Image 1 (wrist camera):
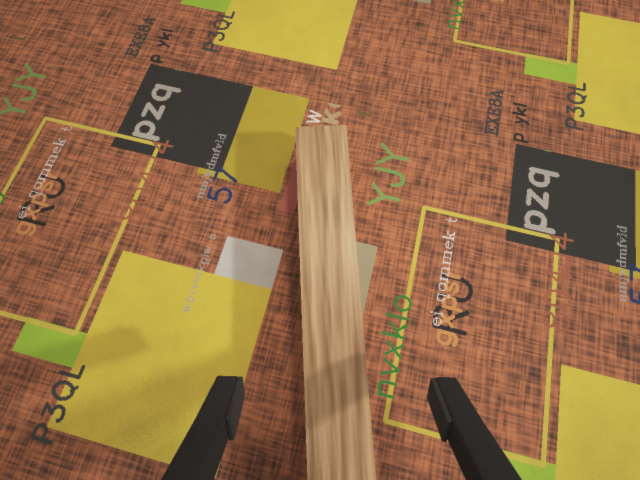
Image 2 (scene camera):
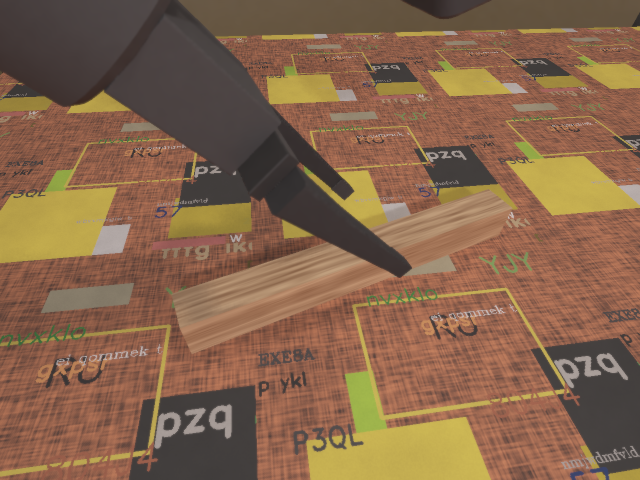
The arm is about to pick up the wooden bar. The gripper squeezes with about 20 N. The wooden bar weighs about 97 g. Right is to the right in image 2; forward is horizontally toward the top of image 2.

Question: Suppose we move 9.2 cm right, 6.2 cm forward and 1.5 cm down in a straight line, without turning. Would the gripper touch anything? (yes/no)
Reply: no
